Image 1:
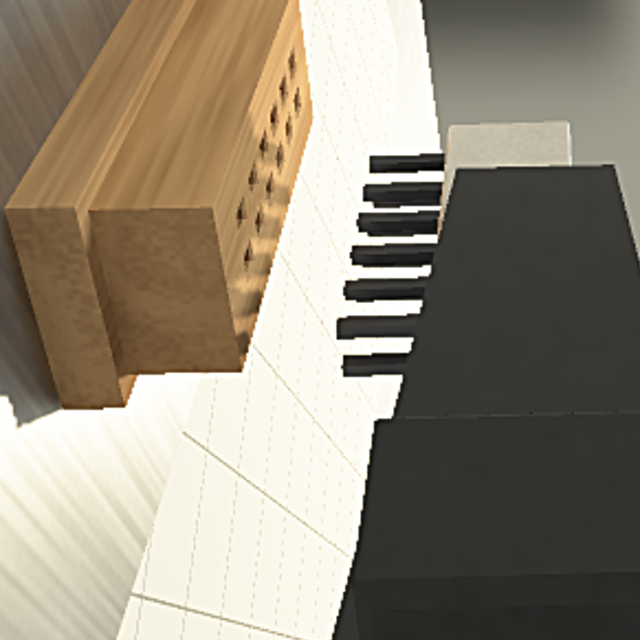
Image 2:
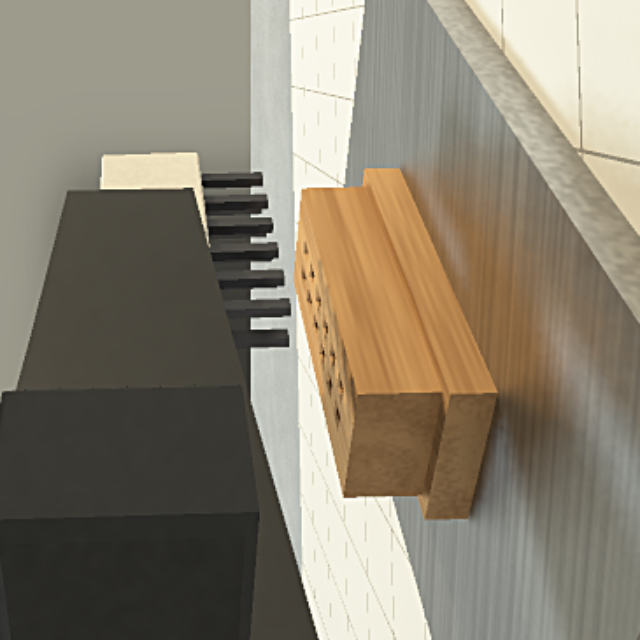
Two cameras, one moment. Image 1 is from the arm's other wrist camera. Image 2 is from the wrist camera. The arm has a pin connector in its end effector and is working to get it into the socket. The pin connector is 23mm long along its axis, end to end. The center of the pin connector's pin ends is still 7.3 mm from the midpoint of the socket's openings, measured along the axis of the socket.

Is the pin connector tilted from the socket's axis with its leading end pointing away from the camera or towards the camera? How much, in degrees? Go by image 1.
Away, 1°
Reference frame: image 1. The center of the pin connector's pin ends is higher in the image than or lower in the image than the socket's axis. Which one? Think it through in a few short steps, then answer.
Leading end at (357, 257), socket at (272, 154)
Gap along the axis ≈ 7.3 mm
Pushed straight in, it lands at (288, 258)
Its miss has a component of 105.0 px down in the image
Scale that way ≈ 9.78 px/mm
Offset = 105.0 / 9.78 = 10.7 mm
So: Lower
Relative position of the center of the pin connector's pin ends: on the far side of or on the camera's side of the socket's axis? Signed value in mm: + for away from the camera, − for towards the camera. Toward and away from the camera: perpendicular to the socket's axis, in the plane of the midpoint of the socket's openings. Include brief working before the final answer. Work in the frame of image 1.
Image 1: leading end at (357, 257), socket at (272, 154)
Image 2: leading end at (274, 252), socket at (320, 327)
Let g be the gap along the axis, d the offset away from image 1's camera, and s the offset downward in image 1
s ≈ 10.7 mm
In image 1 it looks 9.0 mm out along the axis: 0.98 g + 0.22 d - 0.01 s = 9.0
In image 2 it looks -9.8 mm across the axis (down is positive): -1.0 d - 0.07 s = -9.8
Solving: g = 7.3 mm, d = 9.1 mm
So: 9.1
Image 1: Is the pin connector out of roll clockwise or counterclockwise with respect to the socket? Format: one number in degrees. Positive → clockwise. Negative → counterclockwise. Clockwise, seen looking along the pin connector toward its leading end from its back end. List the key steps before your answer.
Across its leading end, its midline runs from (353, 233) to (360, 280)
Matched to the socket, that would run from (353, 233) to (360, 280)
So it's rolled about 0°
So: 0
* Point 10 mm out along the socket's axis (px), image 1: (371, 152)
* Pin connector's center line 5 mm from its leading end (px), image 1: (403, 255)
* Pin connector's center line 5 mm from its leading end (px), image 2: (237, 253)
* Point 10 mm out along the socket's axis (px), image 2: (250, 329)
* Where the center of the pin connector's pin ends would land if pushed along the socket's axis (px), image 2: (328, 250)
